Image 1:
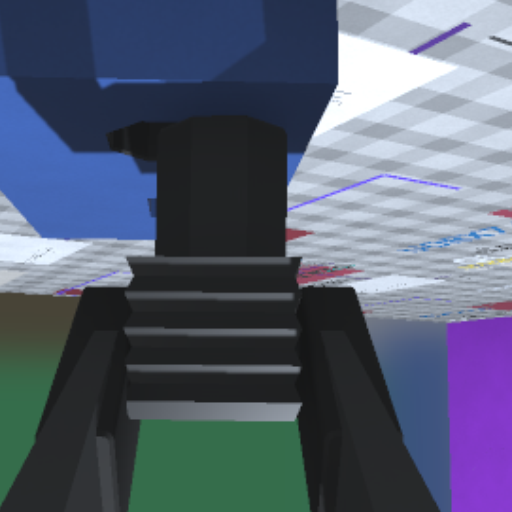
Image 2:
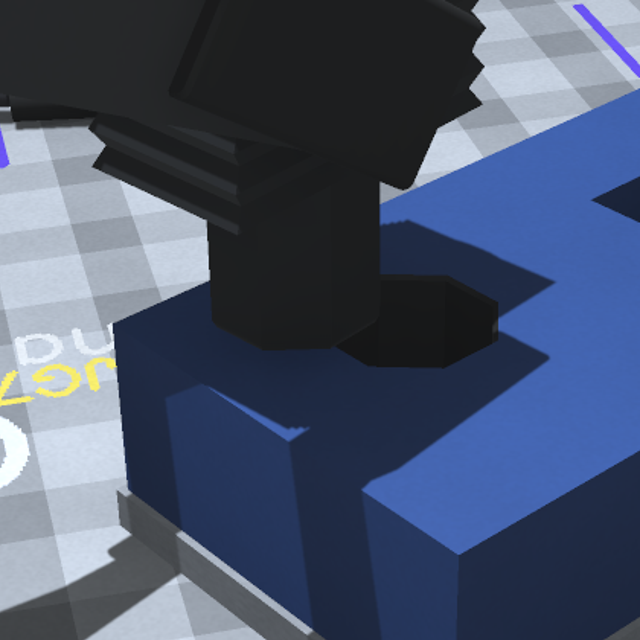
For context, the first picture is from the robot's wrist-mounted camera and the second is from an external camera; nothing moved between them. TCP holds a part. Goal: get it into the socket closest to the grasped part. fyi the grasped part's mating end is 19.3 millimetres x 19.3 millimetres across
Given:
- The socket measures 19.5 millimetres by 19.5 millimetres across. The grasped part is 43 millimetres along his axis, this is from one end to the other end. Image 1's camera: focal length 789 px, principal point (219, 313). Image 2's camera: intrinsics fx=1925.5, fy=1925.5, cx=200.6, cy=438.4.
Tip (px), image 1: (223, 137)
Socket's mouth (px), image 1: (170, 143)
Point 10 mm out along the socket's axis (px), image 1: (169, 201)
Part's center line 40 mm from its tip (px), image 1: (220, 397)
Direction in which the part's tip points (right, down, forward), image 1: [0.01, -0.99, 0.11]
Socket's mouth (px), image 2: (409, 319)
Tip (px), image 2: (295, 306)
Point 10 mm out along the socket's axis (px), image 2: (410, 245)
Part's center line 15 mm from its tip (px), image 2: (292, 193)
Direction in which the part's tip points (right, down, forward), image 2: [0.05, 0.81, 0.58]
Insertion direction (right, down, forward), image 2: [0.05, 0.81, 0.58]
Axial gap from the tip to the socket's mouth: 2 mm
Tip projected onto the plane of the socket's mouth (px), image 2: (295, 323)
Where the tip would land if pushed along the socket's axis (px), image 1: (223, 122)
